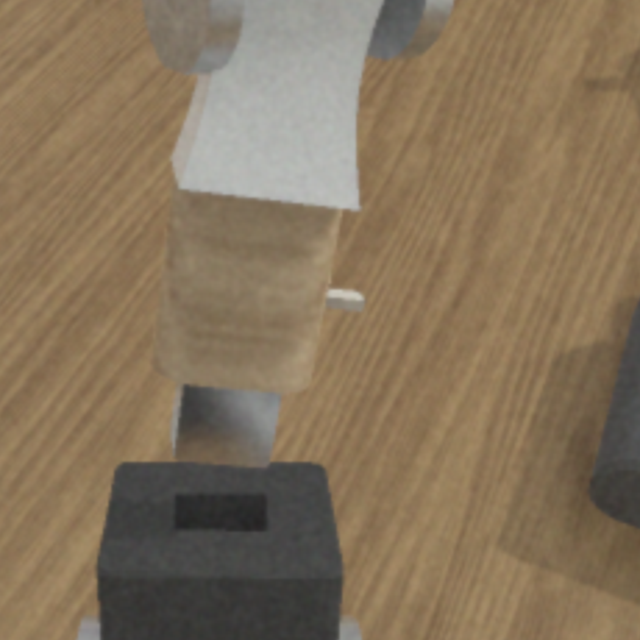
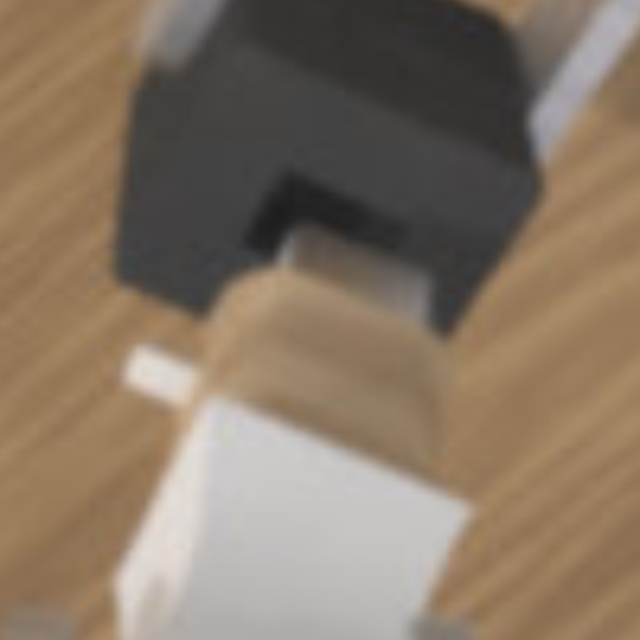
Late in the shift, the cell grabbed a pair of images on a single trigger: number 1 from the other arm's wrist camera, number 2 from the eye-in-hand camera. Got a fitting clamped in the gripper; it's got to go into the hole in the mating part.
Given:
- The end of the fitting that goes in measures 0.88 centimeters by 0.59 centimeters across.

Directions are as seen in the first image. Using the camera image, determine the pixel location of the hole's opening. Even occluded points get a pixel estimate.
[220, 511]

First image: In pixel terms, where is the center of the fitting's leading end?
[218, 450]

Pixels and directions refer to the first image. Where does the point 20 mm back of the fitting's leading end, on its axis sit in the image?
[250, 242]

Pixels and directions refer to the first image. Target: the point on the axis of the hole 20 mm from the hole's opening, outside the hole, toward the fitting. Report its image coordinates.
[221, 324]

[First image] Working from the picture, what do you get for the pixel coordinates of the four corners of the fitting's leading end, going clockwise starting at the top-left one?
[172, 433], [258, 441], [265, 468], [175, 460]

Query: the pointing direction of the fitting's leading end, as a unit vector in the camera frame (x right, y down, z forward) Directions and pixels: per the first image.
[-0.14, 0.92, 0.36]

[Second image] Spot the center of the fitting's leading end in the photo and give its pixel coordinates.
[347, 281]

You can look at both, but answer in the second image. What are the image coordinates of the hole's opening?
[325, 234]

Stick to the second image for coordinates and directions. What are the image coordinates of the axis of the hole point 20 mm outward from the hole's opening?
[334, 418]

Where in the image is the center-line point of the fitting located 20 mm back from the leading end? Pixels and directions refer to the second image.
[302, 483]

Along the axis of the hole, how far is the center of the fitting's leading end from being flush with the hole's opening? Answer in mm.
8.1 mm

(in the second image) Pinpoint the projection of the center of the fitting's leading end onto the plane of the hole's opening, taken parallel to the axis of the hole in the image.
[343, 213]

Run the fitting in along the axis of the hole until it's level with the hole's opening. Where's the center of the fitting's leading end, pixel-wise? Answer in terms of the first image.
[217, 522]

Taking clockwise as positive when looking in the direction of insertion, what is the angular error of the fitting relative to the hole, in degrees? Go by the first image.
-5°

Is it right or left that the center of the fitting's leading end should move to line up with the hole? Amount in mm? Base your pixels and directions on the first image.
0.3 mm right

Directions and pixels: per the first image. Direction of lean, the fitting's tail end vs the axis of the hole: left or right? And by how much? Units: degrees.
8 degrees right

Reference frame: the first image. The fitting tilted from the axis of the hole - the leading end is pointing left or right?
Left

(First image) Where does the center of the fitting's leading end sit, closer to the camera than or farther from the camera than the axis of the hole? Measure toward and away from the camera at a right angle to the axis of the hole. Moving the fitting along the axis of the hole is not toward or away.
Closer

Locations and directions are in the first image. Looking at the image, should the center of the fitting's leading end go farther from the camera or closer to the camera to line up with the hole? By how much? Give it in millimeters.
1.9 mm farther

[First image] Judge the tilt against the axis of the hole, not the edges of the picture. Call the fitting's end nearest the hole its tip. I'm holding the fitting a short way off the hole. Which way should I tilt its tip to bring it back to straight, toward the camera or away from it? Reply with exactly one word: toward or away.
away

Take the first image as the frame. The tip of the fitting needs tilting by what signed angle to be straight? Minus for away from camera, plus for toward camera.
-4°
